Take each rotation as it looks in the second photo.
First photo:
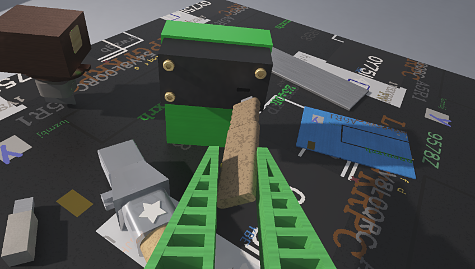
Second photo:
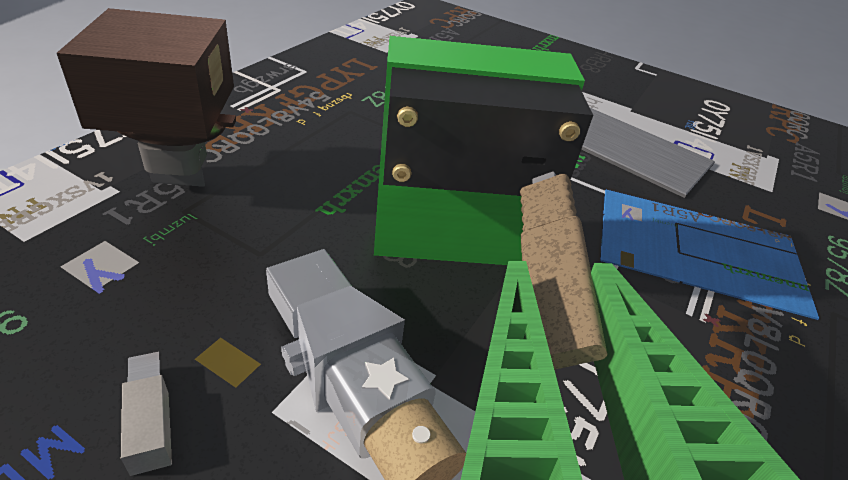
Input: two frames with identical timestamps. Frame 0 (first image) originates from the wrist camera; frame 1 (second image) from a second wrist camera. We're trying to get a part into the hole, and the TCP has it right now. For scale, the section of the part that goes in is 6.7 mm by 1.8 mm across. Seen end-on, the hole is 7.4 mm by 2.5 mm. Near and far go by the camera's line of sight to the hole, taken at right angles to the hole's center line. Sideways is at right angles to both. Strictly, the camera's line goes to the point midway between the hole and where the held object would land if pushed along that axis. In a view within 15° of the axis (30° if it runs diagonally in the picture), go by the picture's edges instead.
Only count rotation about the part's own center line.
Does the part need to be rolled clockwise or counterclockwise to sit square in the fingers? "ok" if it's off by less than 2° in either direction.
Clockwise
